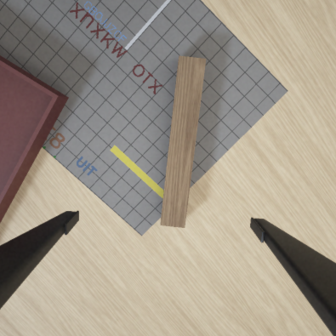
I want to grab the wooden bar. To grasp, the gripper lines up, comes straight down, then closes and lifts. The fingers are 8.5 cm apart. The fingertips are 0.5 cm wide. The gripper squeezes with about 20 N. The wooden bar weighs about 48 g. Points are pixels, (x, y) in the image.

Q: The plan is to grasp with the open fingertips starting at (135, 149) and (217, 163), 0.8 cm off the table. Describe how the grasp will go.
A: It's held firmly, and lifts cleanly.
